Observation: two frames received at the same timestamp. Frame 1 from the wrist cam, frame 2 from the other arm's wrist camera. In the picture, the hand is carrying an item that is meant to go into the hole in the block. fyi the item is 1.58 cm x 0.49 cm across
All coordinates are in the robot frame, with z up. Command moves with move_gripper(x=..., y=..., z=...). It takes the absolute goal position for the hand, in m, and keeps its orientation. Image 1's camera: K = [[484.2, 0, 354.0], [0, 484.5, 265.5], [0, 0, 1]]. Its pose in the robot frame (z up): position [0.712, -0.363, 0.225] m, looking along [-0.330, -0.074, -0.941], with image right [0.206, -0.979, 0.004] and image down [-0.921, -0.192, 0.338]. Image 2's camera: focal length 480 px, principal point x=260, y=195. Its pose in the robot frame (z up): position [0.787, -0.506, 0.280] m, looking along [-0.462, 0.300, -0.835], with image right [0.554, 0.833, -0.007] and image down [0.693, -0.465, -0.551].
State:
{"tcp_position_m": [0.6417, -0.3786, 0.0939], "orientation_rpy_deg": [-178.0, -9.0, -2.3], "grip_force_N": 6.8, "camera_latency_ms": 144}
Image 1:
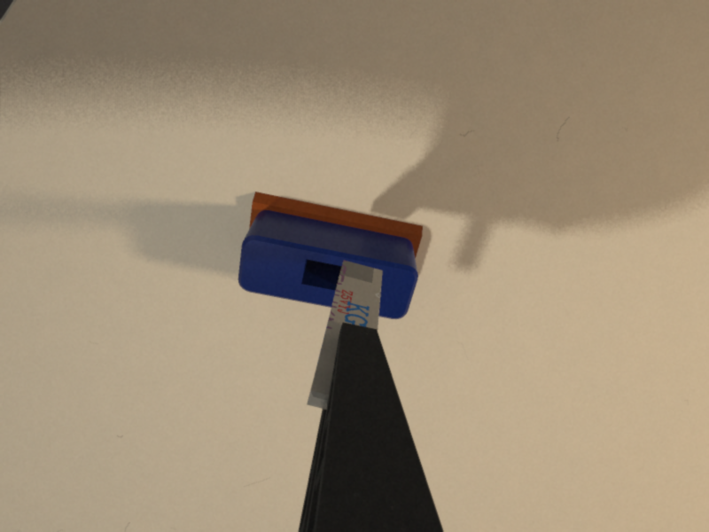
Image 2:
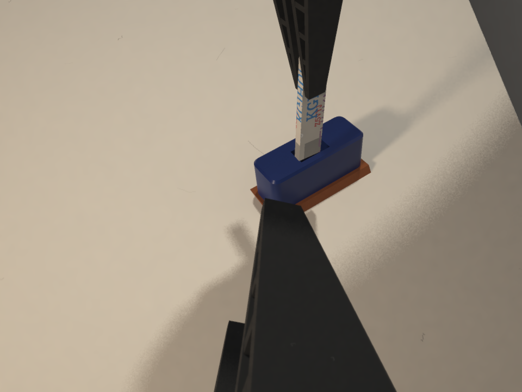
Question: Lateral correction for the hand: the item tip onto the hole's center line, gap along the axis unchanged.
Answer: move_gripper(x=0.6296, y=-0.3675, z=0.0921)
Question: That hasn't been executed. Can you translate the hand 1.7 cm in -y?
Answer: move_gripper(x=0.6417, y=-0.3956, z=0.0939)
